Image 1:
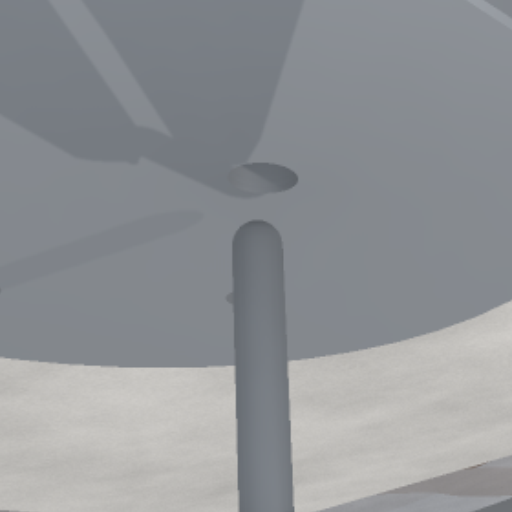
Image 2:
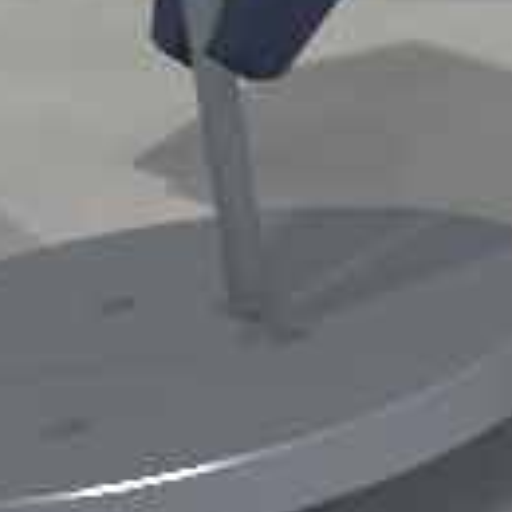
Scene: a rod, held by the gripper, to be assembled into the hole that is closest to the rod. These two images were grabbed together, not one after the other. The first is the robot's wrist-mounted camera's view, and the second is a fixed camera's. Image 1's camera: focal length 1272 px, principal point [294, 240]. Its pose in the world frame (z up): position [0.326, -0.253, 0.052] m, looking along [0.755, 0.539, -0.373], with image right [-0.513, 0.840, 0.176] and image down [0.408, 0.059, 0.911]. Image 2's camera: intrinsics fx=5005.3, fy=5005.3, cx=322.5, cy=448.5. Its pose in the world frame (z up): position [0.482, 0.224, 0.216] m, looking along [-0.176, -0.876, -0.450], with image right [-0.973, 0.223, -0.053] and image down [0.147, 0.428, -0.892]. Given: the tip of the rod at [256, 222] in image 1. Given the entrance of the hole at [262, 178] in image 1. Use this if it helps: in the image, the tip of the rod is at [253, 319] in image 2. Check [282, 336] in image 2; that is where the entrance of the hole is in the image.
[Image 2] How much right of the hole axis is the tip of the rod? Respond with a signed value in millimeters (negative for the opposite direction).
-2
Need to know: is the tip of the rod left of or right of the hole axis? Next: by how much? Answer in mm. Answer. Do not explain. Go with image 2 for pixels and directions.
Left, 2 mm
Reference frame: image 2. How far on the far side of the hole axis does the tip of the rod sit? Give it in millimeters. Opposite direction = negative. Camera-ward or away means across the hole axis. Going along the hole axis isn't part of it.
-1
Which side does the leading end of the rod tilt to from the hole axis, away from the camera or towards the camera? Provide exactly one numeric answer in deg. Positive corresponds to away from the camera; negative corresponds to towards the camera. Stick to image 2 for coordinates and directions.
3
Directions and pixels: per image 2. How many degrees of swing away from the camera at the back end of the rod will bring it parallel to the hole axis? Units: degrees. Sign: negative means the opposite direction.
3
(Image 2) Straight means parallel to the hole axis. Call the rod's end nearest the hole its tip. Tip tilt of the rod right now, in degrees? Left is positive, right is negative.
+2°
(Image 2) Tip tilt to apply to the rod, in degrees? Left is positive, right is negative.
-2°
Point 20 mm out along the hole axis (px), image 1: [253, 429]
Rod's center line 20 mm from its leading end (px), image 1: [265, 473]
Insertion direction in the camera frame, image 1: [0.02, -0.92, 0.39]
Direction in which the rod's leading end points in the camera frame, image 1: [-0.04, -0.92, 0.39]
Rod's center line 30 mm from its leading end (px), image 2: [207, 19]
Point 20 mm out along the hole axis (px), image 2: [243, 137]
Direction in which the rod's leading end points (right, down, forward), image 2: [0.14, 0.93, 0.35]
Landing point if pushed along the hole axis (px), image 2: [258, 345]
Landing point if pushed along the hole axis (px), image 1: [257, 193]
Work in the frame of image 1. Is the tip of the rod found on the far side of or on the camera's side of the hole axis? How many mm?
Far side, 3 mm
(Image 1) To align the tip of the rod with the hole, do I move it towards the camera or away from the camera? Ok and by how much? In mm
Towards, 3 mm
